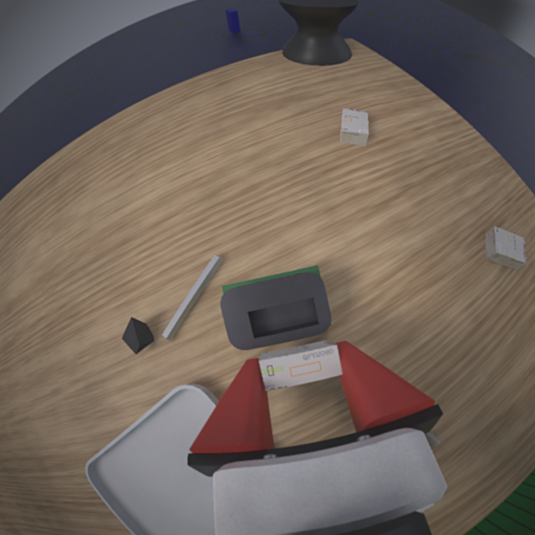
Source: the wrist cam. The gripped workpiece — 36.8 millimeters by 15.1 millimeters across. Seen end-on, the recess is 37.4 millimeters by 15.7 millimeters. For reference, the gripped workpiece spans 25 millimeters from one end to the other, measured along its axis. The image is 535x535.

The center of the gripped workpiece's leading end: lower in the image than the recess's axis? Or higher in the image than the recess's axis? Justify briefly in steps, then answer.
Leading end at (296, 359), recess at (283, 318)
Gap along the axis ≈ 3.6 mm
Pushed straight in, it lands at (296, 357)
Its miss has a component of 39.6 px toward the bottom of the picture
Scale that way ≈ 1.71 px/mm
Offset = 39.6 / 1.71 = 23.2 mm
Answer: lower
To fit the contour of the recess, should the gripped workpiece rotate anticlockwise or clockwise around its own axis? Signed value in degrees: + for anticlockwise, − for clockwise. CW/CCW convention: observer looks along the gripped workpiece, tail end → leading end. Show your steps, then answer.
Across its leading end, its midline runs from (264, 366) to (329, 352)
Matched to the recess, that would run from (264, 367) to (328, 351)
So it's rolled about 2° clockwise
Answer: +2
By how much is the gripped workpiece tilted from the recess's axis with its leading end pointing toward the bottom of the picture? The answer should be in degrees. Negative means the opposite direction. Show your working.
Leading end at (296, 359)
20 mm back along its center line: (300, 366)
If it were straight, that would be at (299, 372)
The difference has a component of 5.8 px toward the top of the picture
At about 1.89 px/mm, that's 5.8 / 1.89 = 3.1 mm
Its tail end leans asin(3.1 / 20) = 9° that way, so its leading end points toward the bottom of the picture
Answer: +9
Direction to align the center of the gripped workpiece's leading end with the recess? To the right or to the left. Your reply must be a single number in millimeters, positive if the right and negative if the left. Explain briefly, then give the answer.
Leading end at (296, 359), recess at (283, 318)
Gap along the axis ≈ 3.6 mm
Pushed straight in, it lands at (296, 357)
Its miss has a component of 13.0 px to the right
Scale that way ≈ 1.8 px/mm
Offset = 13.0 / 1.8 = 7.2 mm
Answer: -7.2
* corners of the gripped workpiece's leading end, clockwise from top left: (261, 353), (326, 339), (331, 365), (266, 378)
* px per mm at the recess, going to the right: 1.8
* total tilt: 9°
